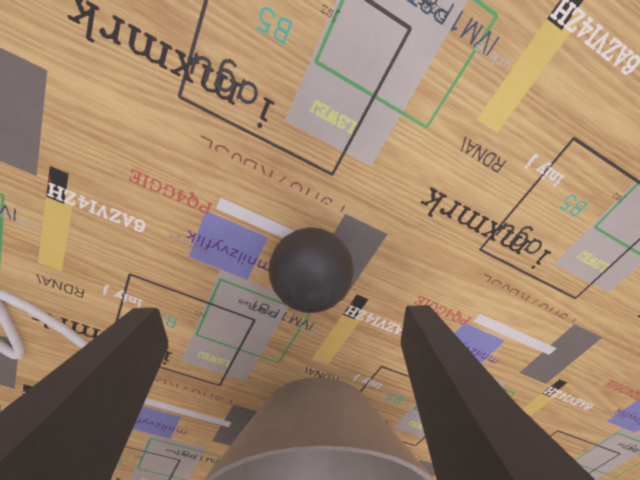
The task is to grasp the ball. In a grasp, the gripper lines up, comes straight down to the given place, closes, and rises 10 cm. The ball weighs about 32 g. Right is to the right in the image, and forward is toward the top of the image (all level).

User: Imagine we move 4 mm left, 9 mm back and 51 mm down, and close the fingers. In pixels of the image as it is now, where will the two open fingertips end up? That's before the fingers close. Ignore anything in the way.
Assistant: [205, 267] and [364, 266]

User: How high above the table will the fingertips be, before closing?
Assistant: 38 mm

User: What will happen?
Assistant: It slips out of the fingers as they lift.

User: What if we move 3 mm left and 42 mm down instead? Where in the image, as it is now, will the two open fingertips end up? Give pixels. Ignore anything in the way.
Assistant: [198, 261] and [372, 259]

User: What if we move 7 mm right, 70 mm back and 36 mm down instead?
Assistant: [237, 378] and [382, 376]
